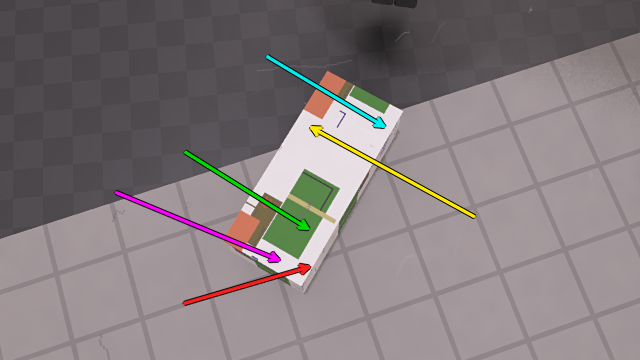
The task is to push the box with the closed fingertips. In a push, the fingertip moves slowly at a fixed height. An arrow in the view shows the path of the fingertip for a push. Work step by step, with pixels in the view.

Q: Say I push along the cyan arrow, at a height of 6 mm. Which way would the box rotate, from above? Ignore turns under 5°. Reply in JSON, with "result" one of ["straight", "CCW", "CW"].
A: Center of mass: [315, 183]
Path: [267, 56] to [383, 126]
Looking along the push, its line passes 31 mm left of the center of mass.
Pushing on the left turns it clockwise.
Answer: {"result": "CW"}
